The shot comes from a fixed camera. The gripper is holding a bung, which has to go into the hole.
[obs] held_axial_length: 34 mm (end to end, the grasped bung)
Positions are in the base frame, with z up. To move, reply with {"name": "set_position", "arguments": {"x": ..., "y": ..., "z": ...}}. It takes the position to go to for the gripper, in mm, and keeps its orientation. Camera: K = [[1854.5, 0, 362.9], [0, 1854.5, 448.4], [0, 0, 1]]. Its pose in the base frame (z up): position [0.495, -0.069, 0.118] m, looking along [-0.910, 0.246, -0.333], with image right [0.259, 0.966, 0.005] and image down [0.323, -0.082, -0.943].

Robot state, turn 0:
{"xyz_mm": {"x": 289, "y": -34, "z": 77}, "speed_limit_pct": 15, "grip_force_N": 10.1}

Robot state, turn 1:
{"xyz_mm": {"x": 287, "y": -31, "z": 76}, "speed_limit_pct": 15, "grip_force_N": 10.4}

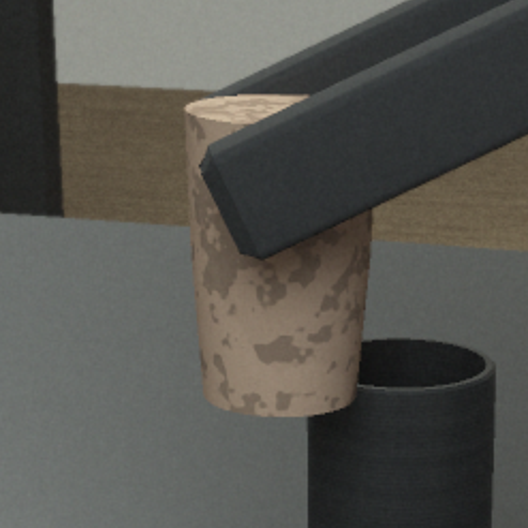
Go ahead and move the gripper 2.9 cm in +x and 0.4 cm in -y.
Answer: {"name": "set_position", "arguments": {"x": 316, "y": -35, "z": 76}}
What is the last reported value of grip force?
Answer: 10.4 N
